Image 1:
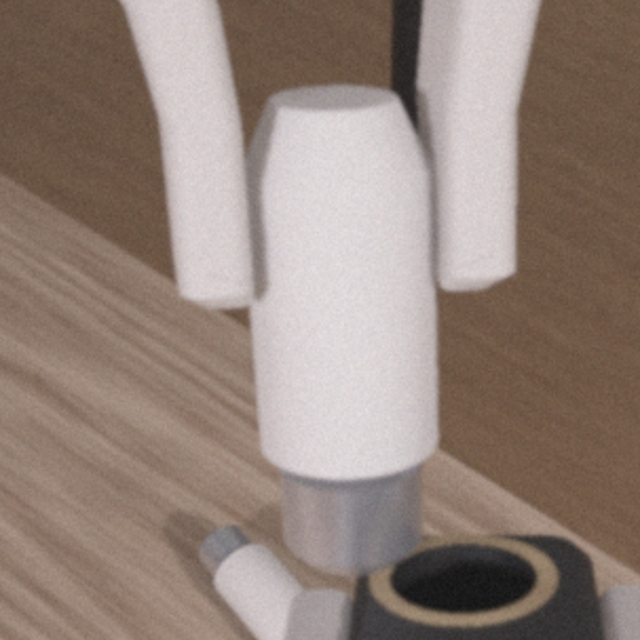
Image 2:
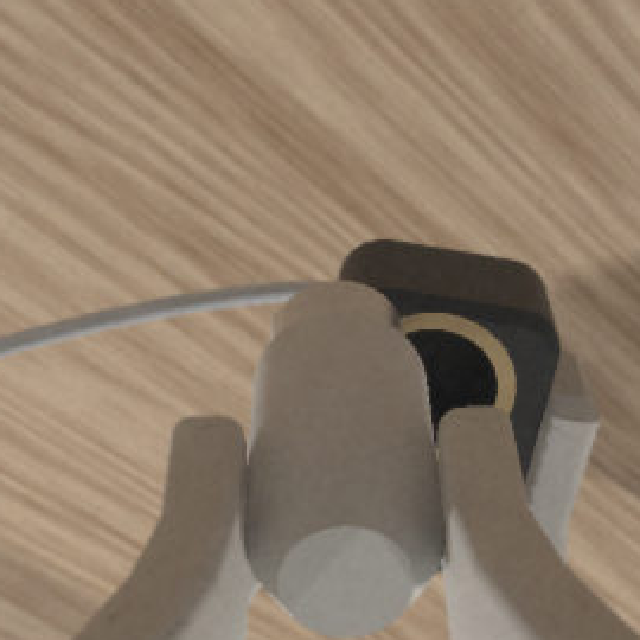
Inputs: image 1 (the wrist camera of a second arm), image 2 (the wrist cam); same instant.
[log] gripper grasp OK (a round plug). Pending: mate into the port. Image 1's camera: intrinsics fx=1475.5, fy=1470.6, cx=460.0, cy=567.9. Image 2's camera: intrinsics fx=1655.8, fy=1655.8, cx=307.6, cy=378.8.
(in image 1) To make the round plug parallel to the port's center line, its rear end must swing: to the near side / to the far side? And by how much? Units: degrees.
0.2 degrees to the far side
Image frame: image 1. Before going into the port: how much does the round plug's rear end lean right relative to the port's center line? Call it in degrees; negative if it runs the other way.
0.6
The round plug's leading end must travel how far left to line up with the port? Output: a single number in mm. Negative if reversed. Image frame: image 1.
-12
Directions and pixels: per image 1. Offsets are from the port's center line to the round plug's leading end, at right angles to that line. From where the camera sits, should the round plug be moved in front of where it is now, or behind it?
in front
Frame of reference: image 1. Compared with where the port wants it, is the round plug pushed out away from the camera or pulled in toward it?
Pushed out
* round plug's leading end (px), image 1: (355, 552)
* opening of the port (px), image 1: (463, 577)
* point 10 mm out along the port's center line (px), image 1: (461, 496)
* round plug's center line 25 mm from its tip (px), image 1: (345, 346)
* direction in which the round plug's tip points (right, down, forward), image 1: [0.01, 0.88, 0.48]
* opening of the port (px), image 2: (429, 389)
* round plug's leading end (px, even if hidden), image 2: (337, 331)
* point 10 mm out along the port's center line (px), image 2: (434, 431)
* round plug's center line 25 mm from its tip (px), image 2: (341, 439)
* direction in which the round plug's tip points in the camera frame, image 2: [0.00, -0.48, 0.88]
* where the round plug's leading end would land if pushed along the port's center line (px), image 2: (337, 330)
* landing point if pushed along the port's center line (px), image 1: (355, 554)
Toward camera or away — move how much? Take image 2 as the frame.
9 mm away from the camera.
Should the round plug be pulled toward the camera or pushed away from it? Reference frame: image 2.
pushed
